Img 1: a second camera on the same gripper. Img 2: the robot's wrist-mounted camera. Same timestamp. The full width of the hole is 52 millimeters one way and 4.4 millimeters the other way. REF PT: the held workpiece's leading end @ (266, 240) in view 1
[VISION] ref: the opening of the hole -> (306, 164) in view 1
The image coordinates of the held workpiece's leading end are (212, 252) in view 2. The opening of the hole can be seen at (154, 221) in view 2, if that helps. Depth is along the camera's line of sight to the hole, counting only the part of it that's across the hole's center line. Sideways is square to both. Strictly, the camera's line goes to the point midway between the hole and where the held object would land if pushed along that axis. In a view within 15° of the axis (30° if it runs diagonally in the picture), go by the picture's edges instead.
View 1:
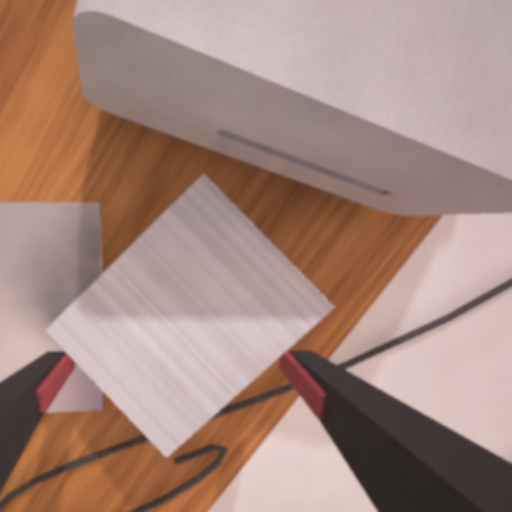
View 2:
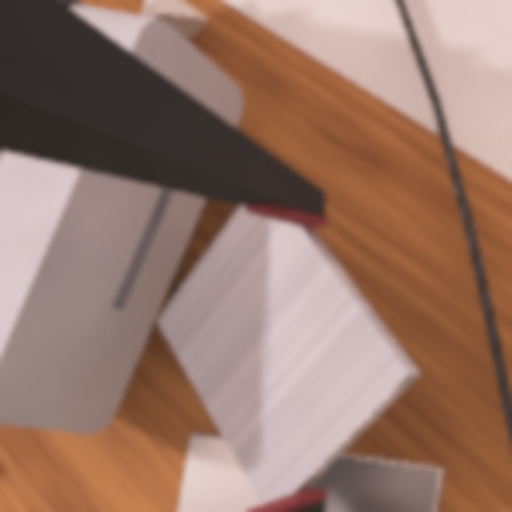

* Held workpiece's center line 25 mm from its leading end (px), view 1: (201, 302)
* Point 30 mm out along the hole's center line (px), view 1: (265, 272)
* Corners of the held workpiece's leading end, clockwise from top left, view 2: (262, 174), (273, 177), (168, 321), (156, 320)
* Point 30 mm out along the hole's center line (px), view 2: (237, 251)
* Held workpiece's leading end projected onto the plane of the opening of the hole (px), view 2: (153, 230)
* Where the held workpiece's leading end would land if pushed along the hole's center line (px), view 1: (296, 162)

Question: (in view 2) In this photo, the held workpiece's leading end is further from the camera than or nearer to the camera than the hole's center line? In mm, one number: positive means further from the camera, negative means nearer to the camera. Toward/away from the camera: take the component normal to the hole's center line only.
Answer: +1

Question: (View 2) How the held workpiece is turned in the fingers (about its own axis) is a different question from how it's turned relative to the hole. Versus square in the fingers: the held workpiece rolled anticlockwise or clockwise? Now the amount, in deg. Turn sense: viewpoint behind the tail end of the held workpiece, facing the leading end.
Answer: 3° clockwise

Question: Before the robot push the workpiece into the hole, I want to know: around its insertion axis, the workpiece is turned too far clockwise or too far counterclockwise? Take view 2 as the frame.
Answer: Too far counterclockwise

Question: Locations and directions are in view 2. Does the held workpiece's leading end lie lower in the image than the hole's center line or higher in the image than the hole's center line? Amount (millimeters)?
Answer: 3 mm lower

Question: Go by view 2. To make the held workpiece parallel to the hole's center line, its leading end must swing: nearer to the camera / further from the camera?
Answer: Nearer

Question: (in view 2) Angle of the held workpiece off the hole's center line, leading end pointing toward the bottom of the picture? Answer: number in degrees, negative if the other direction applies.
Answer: -29

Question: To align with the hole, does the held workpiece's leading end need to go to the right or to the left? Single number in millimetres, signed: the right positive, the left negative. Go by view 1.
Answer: +3

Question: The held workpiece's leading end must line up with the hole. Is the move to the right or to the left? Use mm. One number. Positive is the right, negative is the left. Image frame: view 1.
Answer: +3
